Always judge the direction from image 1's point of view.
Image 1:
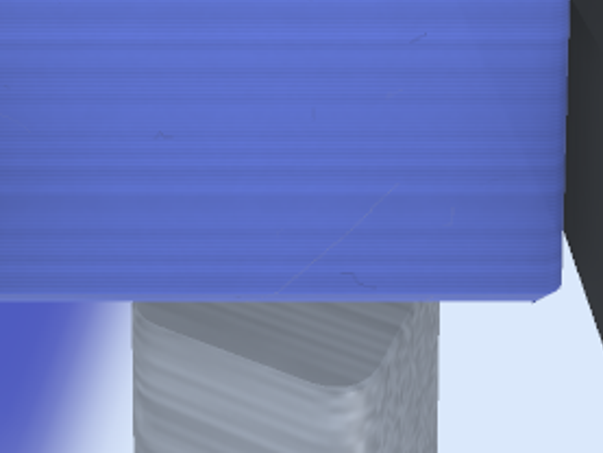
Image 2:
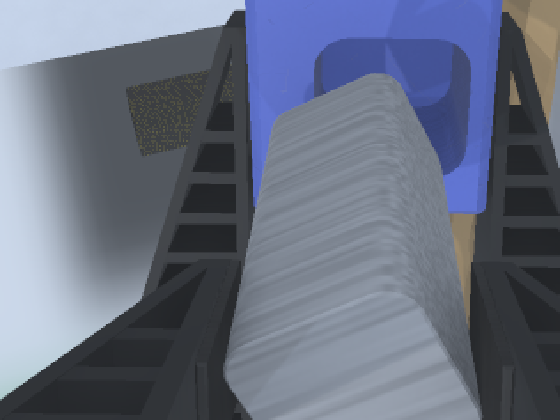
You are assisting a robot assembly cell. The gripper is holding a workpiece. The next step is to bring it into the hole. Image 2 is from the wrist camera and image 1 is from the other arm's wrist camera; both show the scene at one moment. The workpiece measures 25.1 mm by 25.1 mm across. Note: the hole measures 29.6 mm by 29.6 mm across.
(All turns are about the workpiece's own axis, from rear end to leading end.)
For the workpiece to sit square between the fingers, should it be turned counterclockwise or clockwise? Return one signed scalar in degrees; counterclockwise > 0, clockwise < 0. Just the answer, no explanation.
+27
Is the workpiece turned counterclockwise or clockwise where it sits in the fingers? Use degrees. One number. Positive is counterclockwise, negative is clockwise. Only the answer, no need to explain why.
-27
